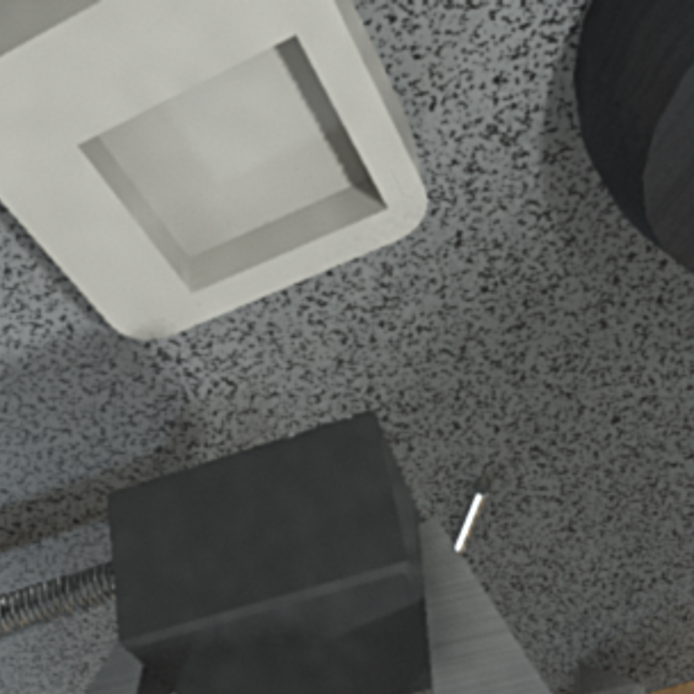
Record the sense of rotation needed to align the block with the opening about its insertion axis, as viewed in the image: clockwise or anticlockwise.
anticlockwise

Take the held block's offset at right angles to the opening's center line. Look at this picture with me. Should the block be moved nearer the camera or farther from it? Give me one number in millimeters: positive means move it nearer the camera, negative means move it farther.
+1.0 mm

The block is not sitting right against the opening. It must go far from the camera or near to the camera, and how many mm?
Near to the camera, by 1.0 mm.

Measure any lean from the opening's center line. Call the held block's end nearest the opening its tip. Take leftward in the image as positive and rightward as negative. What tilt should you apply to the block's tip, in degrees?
-3°

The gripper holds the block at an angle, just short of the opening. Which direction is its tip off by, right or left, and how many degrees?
Left, 3 degrees

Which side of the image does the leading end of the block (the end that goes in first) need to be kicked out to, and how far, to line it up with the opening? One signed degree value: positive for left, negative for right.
-3°

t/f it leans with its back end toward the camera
false

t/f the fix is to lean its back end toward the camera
true

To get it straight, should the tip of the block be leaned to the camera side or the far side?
Lean it 2° to the far side.
